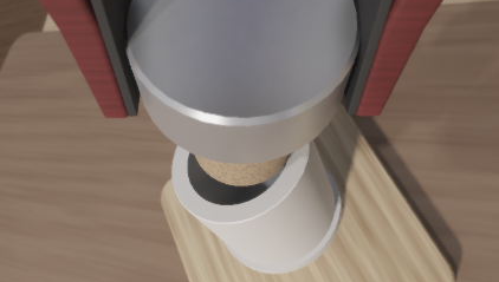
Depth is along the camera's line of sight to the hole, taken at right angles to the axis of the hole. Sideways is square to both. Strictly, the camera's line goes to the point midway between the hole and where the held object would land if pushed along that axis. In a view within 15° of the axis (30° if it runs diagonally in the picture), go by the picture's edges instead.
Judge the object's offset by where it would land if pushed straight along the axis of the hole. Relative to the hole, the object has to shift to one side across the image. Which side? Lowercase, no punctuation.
left
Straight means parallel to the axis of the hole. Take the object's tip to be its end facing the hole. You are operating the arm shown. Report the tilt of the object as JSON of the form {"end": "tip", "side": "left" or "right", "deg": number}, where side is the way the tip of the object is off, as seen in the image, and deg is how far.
{"end": "tip", "side": "left", "deg": 17.1}
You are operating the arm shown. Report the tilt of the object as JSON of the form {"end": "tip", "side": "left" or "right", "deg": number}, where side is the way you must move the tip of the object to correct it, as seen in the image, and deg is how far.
{"end": "tip", "side": "right", "deg": 17.1}
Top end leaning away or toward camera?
toward
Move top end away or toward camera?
away
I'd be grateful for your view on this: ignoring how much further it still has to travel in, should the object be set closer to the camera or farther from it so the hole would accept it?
farther
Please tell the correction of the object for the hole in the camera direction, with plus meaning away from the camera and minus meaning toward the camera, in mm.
+2.8 mm
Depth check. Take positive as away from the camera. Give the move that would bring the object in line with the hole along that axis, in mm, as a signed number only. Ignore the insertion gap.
+2.8
